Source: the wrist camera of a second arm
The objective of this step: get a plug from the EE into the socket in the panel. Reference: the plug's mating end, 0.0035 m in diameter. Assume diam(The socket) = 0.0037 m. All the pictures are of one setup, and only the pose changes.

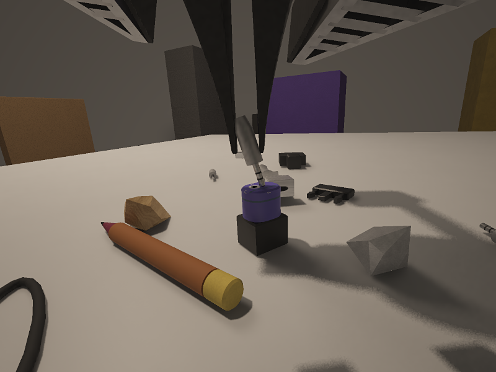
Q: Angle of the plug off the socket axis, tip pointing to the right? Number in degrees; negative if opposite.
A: 16.2
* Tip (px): [262, 186]

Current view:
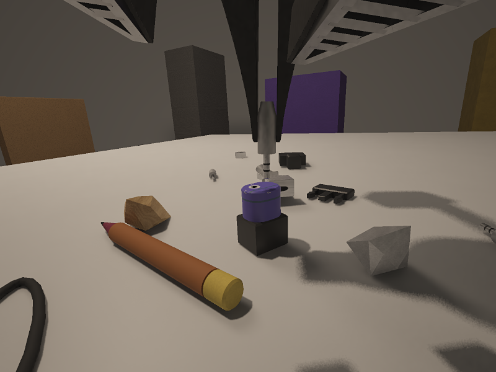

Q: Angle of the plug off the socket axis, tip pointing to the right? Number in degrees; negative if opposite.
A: -2.0
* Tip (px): [266, 178]

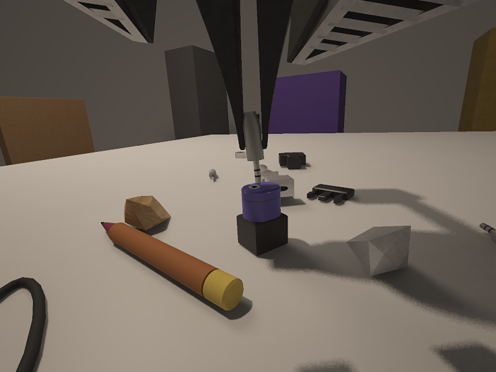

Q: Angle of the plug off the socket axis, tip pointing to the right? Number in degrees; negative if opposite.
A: 4.9
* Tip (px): [258, 183]

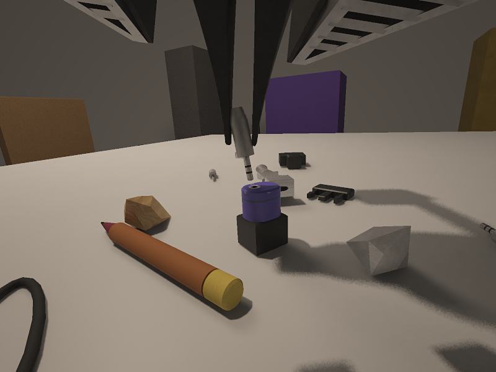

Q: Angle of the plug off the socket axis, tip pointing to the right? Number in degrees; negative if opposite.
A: 8.4
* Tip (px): [250, 180]

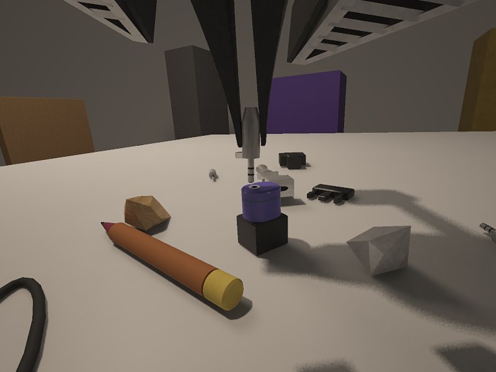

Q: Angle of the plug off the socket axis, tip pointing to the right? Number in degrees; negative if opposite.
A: -2.6
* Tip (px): [250, 182]

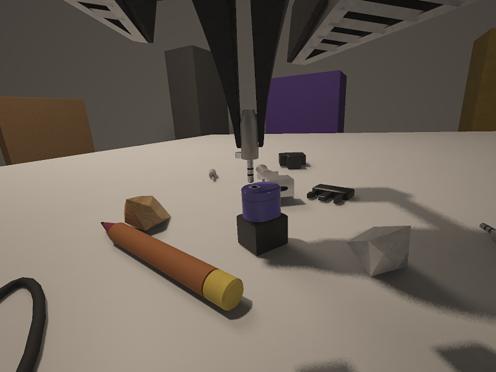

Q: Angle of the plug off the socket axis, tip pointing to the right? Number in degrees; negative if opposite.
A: -0.8
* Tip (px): [250, 182]

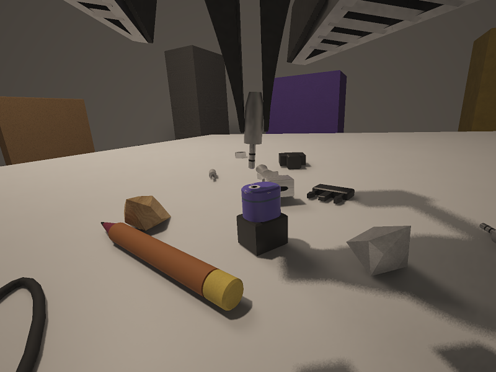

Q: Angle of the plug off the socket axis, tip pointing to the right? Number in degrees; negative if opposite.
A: -5.2
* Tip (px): [251, 168]
